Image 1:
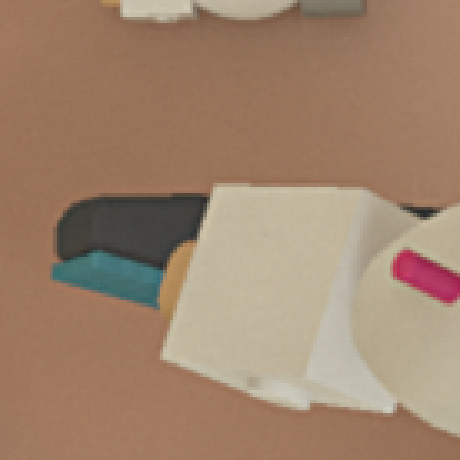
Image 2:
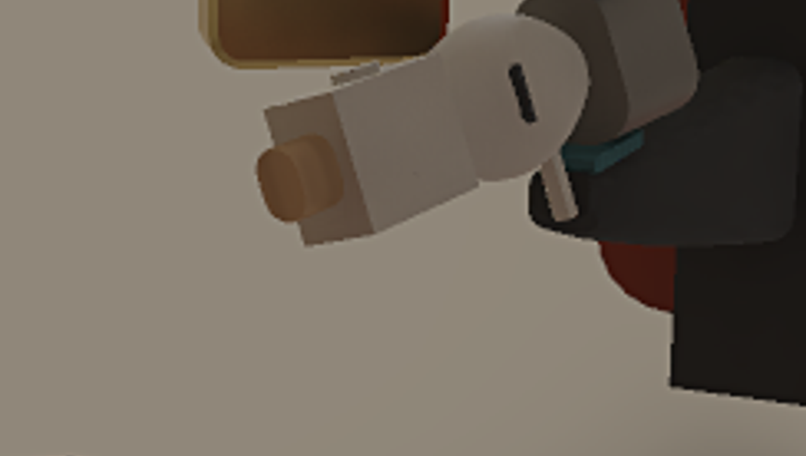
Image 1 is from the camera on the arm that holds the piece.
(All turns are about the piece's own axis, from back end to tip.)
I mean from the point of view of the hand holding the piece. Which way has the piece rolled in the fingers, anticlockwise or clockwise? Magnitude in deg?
Clockwise, 17°
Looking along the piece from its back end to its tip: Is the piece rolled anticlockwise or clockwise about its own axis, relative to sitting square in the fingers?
Clockwise
